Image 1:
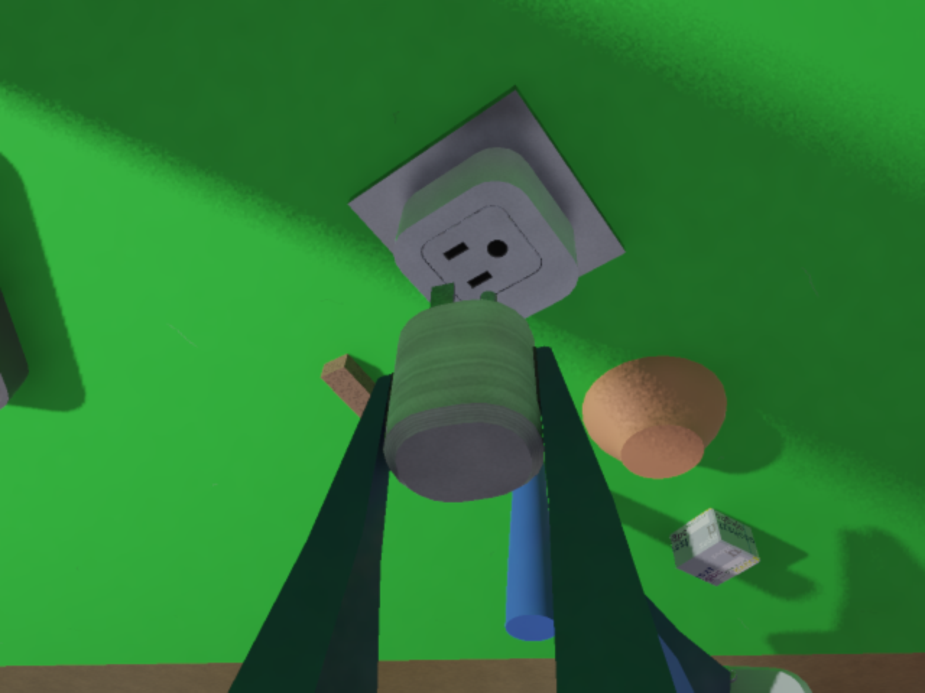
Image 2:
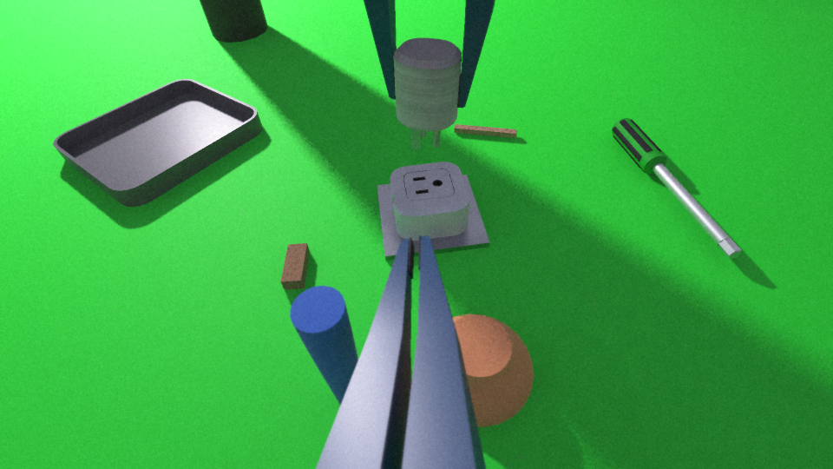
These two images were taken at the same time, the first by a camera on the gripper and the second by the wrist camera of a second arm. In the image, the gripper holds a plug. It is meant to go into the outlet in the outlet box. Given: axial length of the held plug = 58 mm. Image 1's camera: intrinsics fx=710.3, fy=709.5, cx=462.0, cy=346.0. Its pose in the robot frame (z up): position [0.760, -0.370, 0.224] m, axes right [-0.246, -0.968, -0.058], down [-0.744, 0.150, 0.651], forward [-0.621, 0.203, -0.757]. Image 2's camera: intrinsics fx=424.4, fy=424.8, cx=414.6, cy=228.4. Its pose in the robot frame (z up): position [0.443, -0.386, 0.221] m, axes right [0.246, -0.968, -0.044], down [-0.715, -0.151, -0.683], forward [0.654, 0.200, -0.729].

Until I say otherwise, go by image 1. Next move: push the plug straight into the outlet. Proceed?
Not yet. Tilt the plug's rear end 2° left, pivoting on its leading end. Twist it 22° counterclockwise, as seen from its rear end. Move the plug 3.0 mm right and 4.0 mm away from the camera. Then guide it straight in.
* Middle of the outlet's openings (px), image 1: (481, 257)
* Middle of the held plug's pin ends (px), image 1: (467, 300)
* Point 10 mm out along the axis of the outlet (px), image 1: (480, 276)
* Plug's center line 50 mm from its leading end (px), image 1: (464, 436)
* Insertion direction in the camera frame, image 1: [0.06, -0.65, 0.76]
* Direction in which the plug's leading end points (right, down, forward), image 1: [0.02, -0.65, 0.76]
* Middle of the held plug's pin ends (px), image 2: (426, 144)
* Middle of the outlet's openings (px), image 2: (428, 184)
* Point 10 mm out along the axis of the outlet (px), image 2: (428, 172)
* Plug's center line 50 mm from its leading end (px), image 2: (427, 64)
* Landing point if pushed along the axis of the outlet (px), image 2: (427, 179)
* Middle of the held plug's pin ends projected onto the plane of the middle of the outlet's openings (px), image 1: (472, 246)
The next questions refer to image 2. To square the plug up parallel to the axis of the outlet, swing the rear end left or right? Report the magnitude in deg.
Left, 2°
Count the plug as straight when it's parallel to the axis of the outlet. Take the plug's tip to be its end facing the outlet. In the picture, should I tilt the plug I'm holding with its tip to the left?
No
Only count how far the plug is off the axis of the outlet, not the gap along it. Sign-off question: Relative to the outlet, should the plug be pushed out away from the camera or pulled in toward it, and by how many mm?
In toward the camera, 5.0 mm
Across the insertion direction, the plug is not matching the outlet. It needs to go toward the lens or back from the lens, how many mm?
Toward the lens, 5.0 mm.
